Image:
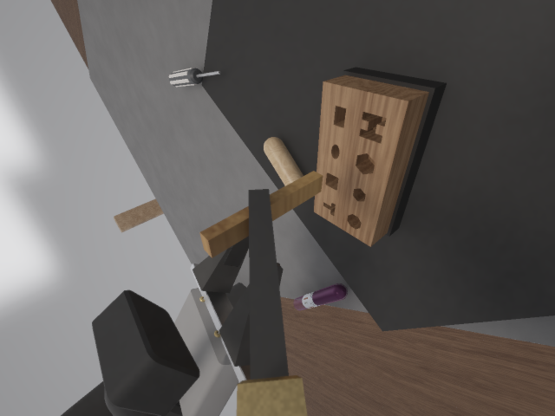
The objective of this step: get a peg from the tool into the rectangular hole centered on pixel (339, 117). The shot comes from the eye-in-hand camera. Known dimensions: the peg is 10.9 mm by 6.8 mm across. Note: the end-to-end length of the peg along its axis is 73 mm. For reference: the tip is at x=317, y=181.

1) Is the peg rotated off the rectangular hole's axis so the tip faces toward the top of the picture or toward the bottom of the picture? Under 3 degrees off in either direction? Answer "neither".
neither
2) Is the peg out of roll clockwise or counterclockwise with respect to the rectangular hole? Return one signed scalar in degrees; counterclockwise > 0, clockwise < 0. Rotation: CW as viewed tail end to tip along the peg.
-2
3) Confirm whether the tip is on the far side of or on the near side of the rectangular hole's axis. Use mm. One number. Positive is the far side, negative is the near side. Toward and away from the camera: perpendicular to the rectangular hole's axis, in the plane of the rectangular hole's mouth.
-2.4
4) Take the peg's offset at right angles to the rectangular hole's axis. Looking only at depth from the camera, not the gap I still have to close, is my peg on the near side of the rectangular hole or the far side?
It's on the near side.
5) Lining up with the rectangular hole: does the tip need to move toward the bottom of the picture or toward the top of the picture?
Up
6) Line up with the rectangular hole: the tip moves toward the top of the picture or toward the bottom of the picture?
Up
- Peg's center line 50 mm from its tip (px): x=247, y=221
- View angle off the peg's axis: 49 degrees
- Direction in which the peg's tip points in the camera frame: [0.74, -0.43, 0.52]
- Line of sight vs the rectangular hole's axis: 41 degrees
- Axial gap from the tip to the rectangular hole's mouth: 40.4 mm
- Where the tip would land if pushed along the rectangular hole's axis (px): x=359, y=157
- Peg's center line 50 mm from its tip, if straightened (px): x=246, y=220
